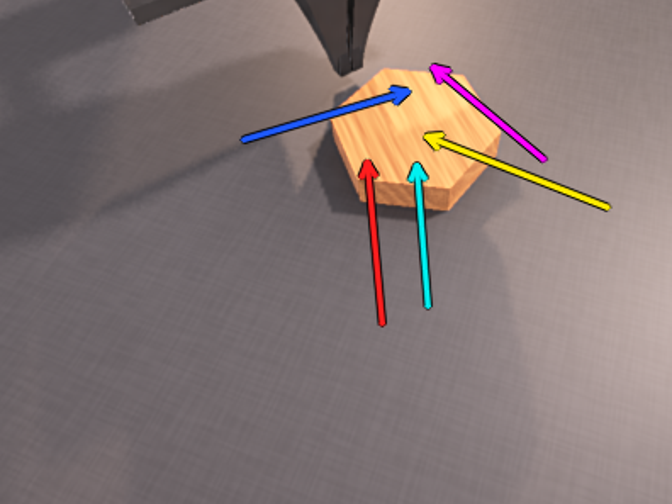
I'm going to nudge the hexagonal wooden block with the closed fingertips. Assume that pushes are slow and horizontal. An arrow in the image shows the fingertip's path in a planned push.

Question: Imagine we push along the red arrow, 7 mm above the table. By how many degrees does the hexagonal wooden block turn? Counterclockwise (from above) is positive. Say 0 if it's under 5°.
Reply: -21

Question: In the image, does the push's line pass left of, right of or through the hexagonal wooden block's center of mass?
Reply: Left of it

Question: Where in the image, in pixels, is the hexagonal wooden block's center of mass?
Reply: (414, 135)

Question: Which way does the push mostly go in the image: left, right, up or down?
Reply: up

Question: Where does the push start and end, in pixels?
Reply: From (382, 323) to (367, 162)
